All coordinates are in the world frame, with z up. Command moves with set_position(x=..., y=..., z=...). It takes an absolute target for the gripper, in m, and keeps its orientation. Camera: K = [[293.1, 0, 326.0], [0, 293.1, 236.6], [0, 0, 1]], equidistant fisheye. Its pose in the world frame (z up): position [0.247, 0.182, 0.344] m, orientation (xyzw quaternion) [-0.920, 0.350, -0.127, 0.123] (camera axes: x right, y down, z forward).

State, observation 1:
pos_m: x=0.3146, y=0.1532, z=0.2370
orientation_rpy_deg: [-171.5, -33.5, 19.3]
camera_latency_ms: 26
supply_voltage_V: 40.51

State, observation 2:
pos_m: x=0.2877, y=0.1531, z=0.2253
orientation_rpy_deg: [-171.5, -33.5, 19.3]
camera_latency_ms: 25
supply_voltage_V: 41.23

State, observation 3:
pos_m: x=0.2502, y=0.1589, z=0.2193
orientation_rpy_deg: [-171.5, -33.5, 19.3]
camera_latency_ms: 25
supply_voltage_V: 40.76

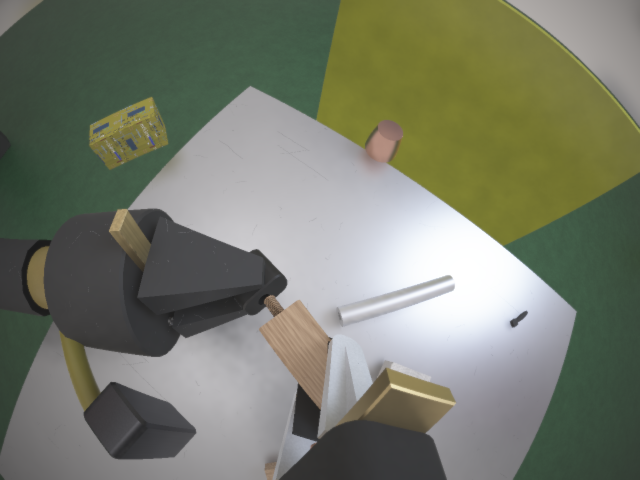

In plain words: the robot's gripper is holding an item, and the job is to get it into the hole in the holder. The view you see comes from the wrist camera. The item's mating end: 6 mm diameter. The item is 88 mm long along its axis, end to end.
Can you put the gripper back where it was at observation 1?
set_position(x=0.3146, y=0.1532, z=0.2370)

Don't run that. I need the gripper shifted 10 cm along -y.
set_position(x=0.2502, y=0.0589, z=0.2193)
